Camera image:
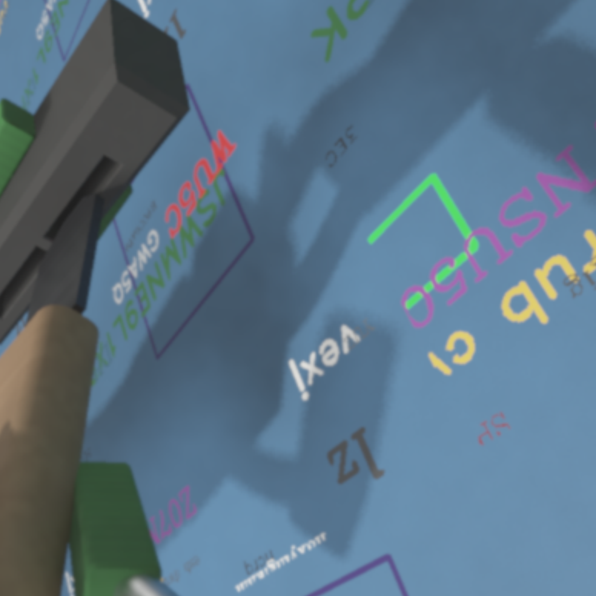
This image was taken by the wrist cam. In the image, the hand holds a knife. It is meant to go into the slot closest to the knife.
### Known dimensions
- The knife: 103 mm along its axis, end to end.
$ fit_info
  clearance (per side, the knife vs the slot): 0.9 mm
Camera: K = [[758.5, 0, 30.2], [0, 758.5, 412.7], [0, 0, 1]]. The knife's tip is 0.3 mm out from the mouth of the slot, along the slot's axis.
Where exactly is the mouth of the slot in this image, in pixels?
(81, 202)

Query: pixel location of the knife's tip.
(75, 211)

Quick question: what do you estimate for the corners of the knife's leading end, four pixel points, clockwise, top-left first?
(83, 197), (87, 200), (68, 225), (63, 222)

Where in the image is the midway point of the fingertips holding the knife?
(12, 500)

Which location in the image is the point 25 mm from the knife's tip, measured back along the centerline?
(60, 284)

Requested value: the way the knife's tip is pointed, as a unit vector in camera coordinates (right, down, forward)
[0.16, -0.74, 0.66]

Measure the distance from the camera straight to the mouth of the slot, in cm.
16.6 cm

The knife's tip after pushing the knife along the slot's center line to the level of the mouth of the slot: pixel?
(75, 210)

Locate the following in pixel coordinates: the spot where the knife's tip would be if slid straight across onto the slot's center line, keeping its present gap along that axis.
(81, 203)

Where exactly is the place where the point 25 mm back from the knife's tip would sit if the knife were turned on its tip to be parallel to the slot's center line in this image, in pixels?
(75, 289)

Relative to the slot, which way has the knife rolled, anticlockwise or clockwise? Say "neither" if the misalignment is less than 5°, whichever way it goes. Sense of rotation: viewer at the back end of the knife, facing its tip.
neither

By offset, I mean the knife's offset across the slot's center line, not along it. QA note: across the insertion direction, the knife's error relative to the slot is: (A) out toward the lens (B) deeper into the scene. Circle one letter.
B

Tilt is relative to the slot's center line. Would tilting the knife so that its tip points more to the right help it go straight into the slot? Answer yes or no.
no

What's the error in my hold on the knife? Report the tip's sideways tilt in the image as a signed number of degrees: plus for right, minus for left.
7°

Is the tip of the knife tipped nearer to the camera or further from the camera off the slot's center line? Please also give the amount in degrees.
further, 3°

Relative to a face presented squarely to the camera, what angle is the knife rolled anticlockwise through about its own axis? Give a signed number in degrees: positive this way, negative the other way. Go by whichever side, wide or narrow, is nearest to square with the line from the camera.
-23

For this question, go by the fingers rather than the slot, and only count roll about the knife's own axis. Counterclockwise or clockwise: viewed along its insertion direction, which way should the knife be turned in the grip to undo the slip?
It should be turned counterclockwise in the grip.
